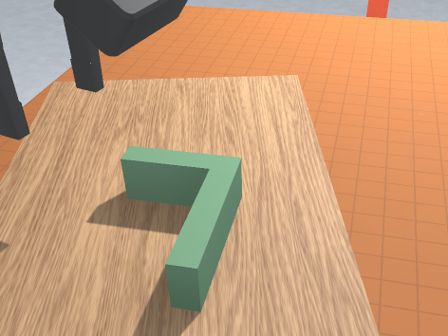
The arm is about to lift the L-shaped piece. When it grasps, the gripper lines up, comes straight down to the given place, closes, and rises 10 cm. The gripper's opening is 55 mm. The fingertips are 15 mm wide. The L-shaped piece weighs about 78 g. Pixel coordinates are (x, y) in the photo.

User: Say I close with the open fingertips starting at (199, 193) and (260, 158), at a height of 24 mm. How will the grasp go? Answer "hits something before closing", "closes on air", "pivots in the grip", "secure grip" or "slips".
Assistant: hits something before closing
